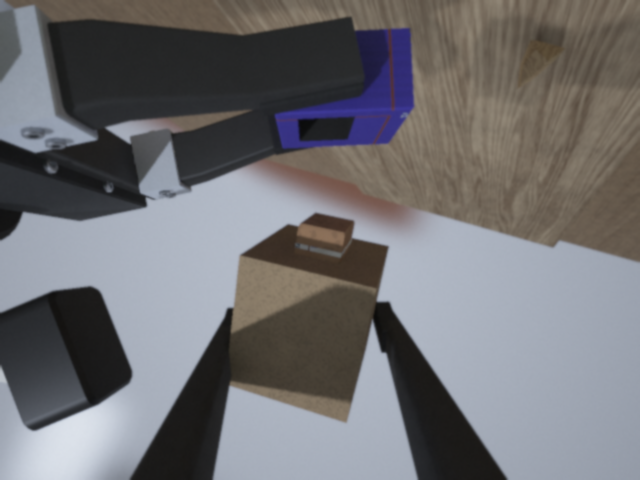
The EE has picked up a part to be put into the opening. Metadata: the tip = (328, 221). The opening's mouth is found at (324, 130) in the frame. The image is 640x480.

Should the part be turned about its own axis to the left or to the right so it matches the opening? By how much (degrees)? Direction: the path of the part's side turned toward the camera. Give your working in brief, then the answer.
Across its tip, its midline runs from (308, 217) to (349, 226)
Matched to the opening, that would run from (307, 218) to (349, 224)
So it's rolled about 14° to the left
Final answer: right, 14°

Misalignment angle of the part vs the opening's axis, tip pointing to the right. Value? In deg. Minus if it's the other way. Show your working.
Tip at (328, 221)
50 mm back along its center line: (308, 337)
If it were straight, that would be at (334, 354)
The difference has a component of 26.3 px to the left
At about 2.53 px/mm, that's 26.3 / 2.53 = 10.4 mm
Its tail end leans asin(10.4 / 50) = 12° that way, so its tip points to the right
Final answer: +12

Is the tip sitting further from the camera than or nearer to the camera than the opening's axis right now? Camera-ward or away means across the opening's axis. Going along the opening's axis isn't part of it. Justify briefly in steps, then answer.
Tip at (328, 221), opening at (324, 130)
Gap along the axis ≈ 28.0 mm
Pushed straight in, it lands at (325, 148)
Its miss has a component of 18.0 px further from the camera
Scale that way ≈ 0.81 px/mm
Offset = 18.0 / 0.81 = 22.2 mm
Final answer: further

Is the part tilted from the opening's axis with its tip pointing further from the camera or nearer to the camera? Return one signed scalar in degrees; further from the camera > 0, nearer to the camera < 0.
-18

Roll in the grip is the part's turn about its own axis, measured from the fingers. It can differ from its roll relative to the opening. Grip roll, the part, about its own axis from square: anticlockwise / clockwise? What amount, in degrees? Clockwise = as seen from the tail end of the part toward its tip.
anticlockwise, 16°

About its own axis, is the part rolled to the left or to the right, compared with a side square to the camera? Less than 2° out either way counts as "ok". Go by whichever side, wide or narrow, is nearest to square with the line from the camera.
left
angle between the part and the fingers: 81°
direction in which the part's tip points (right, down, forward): [0.15, -0.94, -0.30]
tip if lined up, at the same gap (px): (328, 215)
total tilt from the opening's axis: 22°
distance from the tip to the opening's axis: 22.1 mm
